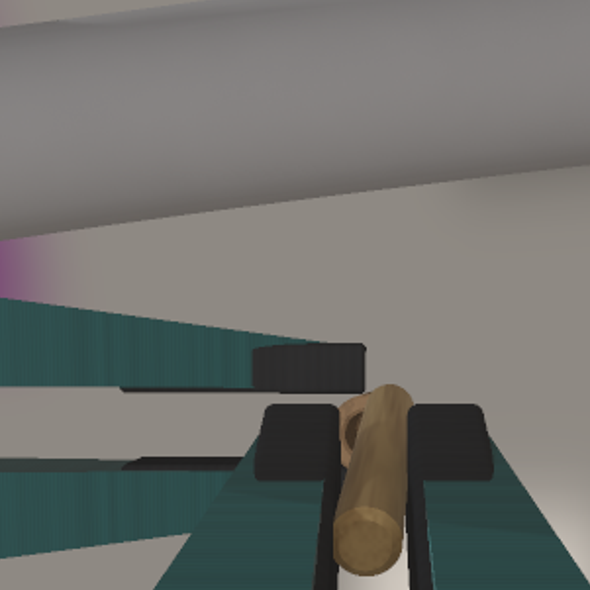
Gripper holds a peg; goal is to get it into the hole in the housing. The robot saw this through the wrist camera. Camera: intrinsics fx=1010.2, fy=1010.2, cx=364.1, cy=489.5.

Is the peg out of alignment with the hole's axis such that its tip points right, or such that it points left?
left

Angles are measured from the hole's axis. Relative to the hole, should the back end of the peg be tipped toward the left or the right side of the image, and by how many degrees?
Toward the left side, 2.8 degrees

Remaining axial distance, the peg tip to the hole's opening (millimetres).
Unclear from nearly end-on: about 0 to 16 mm. A side view would settle it.

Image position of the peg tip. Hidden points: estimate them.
(390, 406)

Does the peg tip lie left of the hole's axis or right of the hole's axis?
right

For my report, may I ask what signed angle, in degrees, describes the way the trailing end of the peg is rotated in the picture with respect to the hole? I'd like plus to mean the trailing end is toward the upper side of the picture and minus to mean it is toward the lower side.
-10.3°

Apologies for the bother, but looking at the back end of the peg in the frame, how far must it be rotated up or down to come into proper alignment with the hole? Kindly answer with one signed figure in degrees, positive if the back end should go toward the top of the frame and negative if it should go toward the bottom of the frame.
+10.3°

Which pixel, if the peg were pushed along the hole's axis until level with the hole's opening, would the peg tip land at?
(397, 402)

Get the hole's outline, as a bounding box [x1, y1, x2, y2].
[344, 411, 390, 457]

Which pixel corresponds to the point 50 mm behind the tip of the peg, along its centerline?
(366, 537)

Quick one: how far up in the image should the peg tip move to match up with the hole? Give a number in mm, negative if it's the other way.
-4.8

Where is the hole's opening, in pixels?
(367, 434)

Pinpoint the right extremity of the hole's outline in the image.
(390, 435)

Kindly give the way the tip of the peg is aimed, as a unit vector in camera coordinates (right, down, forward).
[0.06, -0.31, 0.95]
